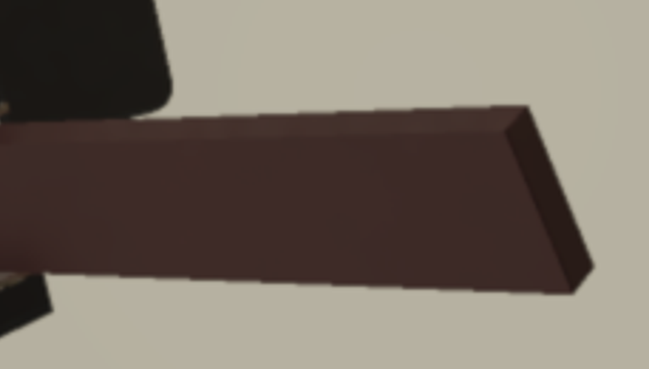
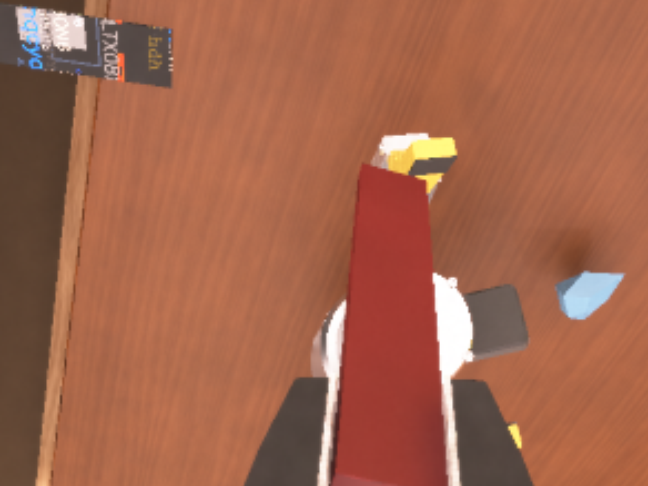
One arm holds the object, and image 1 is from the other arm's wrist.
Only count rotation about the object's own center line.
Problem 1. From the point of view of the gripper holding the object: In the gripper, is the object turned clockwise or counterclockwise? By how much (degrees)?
clockwise, 16 deg
